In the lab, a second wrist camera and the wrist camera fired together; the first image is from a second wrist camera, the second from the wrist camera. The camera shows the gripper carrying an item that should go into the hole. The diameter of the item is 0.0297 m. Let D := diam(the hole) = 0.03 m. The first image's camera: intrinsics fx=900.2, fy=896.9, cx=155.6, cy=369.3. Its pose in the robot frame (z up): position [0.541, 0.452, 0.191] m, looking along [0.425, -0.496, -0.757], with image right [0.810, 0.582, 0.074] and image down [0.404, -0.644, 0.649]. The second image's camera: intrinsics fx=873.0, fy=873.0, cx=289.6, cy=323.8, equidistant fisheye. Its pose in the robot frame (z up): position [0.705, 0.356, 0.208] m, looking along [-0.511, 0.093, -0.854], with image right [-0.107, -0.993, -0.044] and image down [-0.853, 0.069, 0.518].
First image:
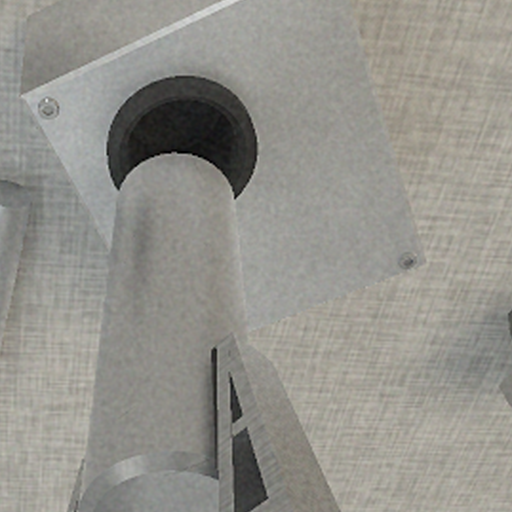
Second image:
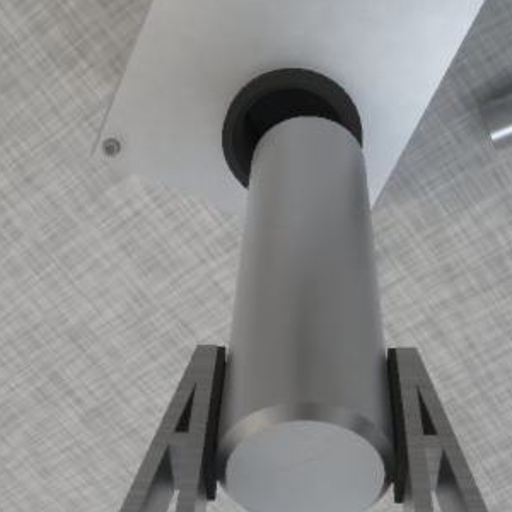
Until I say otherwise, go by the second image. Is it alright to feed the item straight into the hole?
Not yet. Swing the item's tail end 6 degrees towards the camera, pivoting on its tip. Move the item 5 mm left. Then guide it straight in.
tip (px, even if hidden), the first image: [175, 204]
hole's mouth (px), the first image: [182, 156]
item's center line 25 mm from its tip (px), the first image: [175, 255]
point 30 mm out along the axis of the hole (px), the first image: [195, 215]
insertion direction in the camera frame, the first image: [-0.07, -0.65, 0.76]
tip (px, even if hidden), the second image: [308, 164]
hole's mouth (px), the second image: [291, 140]
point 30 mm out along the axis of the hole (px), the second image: [286, 179]
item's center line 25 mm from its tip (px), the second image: [308, 212]
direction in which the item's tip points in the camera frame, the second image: [0.02, -0.61, 0.79]
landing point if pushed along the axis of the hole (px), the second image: [310, 141]
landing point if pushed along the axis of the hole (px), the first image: [169, 169]
